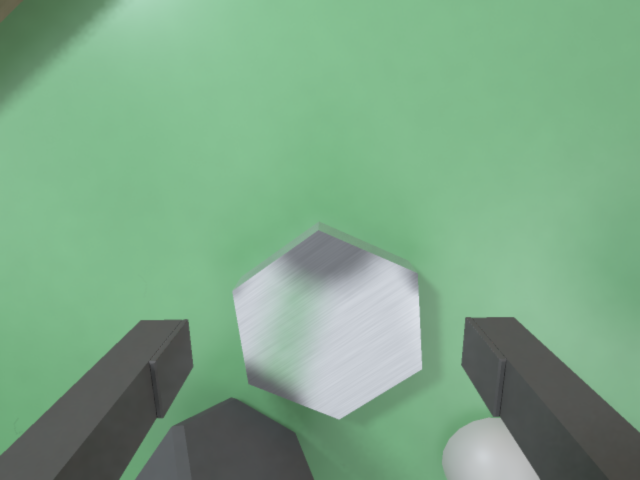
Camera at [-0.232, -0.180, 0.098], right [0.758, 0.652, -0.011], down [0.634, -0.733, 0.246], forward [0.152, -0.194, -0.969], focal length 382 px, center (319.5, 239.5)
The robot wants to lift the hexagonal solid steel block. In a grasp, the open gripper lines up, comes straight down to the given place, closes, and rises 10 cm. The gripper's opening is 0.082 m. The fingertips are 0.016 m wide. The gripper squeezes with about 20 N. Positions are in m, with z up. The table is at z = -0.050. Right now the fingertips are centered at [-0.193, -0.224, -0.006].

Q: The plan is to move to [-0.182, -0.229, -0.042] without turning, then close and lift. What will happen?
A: It's held firmly, and lifts cleanly.

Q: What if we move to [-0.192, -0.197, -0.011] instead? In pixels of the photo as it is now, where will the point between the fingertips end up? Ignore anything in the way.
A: [387, 276]

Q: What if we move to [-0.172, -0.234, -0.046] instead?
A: [348, 339]
